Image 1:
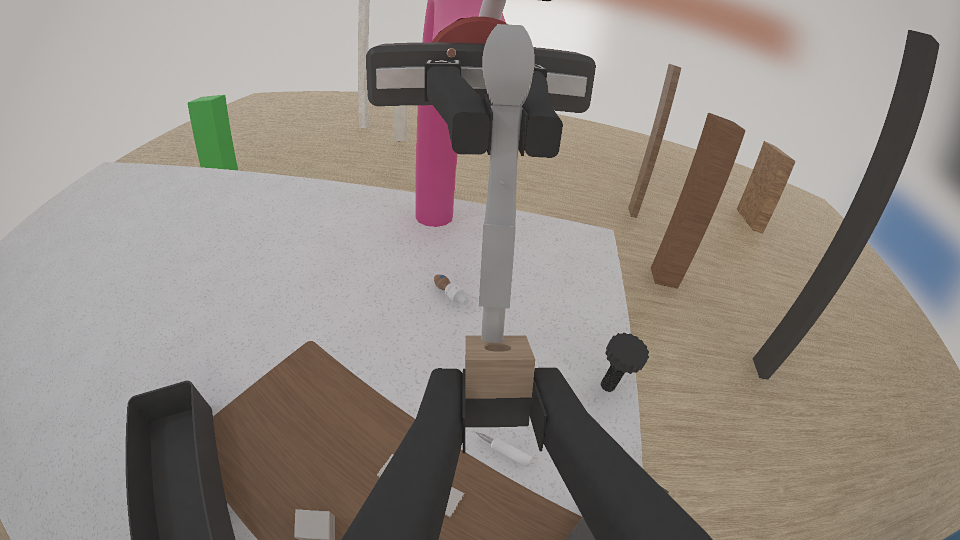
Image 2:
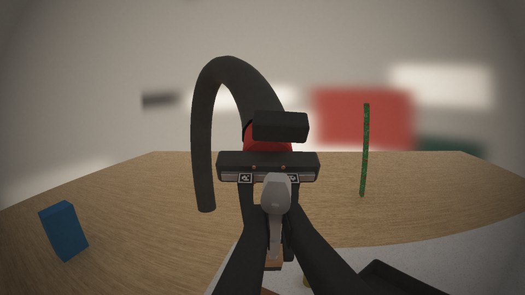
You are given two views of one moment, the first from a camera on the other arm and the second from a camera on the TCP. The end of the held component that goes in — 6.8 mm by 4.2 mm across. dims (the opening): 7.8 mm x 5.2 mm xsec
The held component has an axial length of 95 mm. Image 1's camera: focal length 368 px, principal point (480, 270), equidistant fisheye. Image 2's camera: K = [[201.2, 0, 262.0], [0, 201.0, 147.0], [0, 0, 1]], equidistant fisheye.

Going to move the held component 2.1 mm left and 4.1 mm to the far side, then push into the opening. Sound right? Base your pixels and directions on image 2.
Not yet. Turn the held component 7 degrees counterclockwise, as seen from its rear end. Then make that move, and guide it straight in.
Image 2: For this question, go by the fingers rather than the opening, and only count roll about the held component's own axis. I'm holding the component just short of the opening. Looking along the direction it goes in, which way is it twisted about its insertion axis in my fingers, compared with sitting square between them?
Clockwise
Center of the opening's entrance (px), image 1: (498, 346)
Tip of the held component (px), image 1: (492, 340)
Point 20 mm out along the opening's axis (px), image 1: (500, 282)
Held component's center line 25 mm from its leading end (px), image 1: (497, 260)
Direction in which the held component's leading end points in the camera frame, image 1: [-0.05, 0.97, 0.22]
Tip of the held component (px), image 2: (273, 257)
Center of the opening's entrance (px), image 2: (271, 252)
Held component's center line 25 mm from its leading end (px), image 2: (273, 244)
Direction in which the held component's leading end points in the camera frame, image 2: [0.02, 0.80, 0.60]
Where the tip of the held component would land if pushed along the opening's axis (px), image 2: (273, 257)
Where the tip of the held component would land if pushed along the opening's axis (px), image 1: (492, 340)
